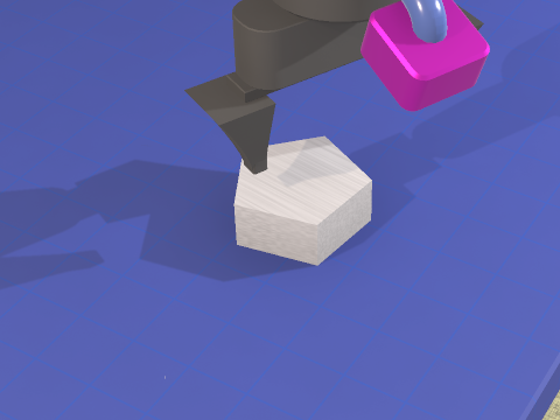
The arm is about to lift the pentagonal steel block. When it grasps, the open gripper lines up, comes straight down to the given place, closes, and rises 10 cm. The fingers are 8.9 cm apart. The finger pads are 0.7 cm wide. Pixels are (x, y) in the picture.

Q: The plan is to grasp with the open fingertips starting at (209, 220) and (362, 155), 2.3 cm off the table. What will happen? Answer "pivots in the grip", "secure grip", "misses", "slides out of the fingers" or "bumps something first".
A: secure grip
